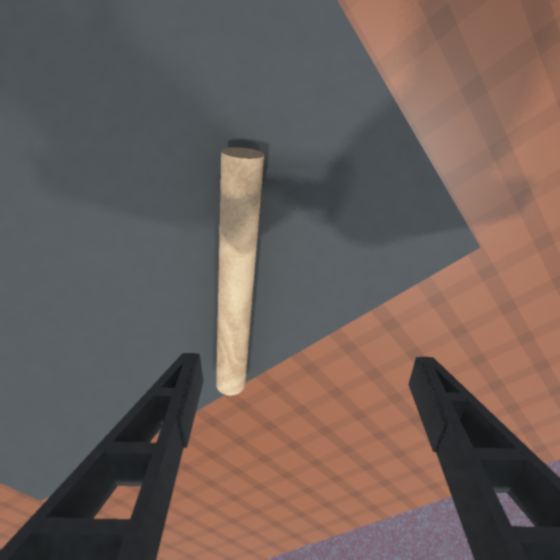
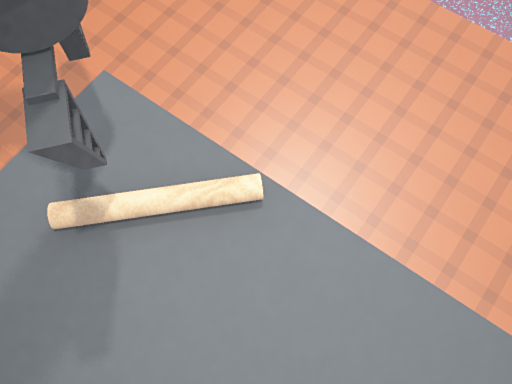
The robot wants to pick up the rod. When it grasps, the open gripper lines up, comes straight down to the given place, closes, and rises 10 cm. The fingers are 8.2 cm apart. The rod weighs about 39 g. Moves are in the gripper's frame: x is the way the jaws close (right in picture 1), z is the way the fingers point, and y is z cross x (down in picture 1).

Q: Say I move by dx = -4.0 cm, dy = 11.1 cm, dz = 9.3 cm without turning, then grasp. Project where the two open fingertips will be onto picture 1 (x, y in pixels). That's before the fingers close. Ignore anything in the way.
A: [188, 380] and [295, 382]

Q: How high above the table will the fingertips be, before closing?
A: 0.9 cm

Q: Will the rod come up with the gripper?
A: Yes.

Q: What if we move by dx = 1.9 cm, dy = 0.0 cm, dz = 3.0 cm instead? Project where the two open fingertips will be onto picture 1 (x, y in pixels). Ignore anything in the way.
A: [254, 319] and [432, 322]

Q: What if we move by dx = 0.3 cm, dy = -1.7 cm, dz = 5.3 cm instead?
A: [225, 262] and [392, 265]

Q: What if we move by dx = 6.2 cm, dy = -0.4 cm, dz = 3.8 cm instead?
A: [348, 303] and [523, 306]

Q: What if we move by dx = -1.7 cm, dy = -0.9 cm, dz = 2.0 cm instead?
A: [169, 317] and [362, 320]
